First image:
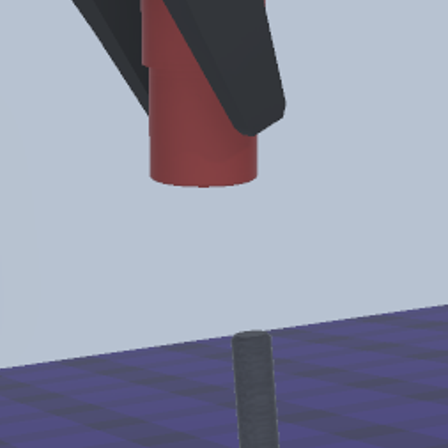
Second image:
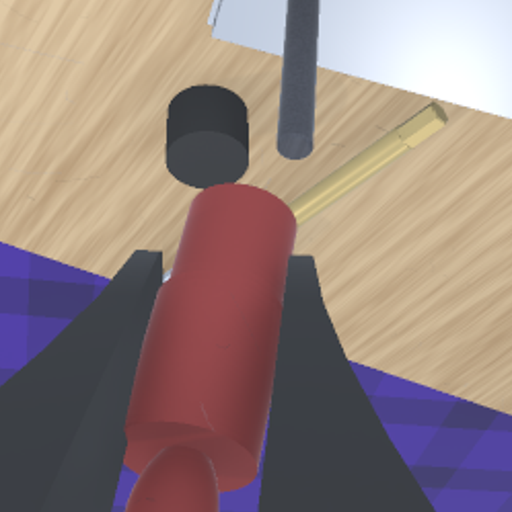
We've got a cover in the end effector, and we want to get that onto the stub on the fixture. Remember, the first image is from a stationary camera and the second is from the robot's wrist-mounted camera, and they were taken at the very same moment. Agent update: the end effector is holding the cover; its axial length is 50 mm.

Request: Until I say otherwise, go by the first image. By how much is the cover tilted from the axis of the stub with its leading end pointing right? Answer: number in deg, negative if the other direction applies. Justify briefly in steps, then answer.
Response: Leading end at (203, 177)
10 mm back along its center line: (203, 102)
If it were straight, that would be at (197, 102)
The difference has a component of 5.8 px right
At about 7.56 px/mm, that's 5.8 / 7.56 = 0.8 mm
Its rear end leans asin(0.8 / 10) = 5° that way, so its leading end points left
Final answer: -5

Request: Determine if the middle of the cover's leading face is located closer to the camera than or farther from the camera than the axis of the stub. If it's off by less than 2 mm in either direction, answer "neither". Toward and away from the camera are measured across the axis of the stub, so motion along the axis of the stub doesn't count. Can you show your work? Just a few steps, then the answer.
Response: The first image: leading end at (203, 177), stub at (250, 333)
The second image: leading end at (243, 219), stub at (294, 149)
Let g be the gap along the axis, d the offset away from the first image's camera, and s the offset to the right in the first image
s ≈ -4.8 mm
In the first image it looks 21.3 mm out along the axis: 0.98 g + 0.19 d = 21.3
In the second image it looks -6.2 mm across the axis (right is positive): 0.86 d - 0.52 s = -6.2
Solving: g = 23.7 mm, d = -10.1 mm
Final answer: Closer

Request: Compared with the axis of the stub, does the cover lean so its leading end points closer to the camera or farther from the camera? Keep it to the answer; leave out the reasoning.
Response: Farther

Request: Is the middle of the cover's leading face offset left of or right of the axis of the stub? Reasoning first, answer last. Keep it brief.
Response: Leading end at (203, 177), stub at (250, 333)
Gap along the axis ≈ 23.7 mm
Pushed straight on, it lands at (217, 350)
Its miss has a component of 34.8 px left
Scale that way ≈ 7.21 px/mm
Offset = 34.8 / 7.21 = 4.8 mm
Final answer: Left

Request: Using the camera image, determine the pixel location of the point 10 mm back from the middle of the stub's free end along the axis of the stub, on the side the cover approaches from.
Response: (245, 263)

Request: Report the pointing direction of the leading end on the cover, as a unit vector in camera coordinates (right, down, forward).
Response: [0.00, 0.96, 0.29]

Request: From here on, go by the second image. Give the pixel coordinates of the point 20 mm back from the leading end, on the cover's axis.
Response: (213, 343)

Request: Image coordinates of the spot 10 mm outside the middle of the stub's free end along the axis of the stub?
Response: (291, 196)

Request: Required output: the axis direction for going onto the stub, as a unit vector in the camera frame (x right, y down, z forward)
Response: [0.03, -0.77, 0.63]

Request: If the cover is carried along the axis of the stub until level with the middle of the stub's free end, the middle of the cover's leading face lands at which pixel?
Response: (255, 100)
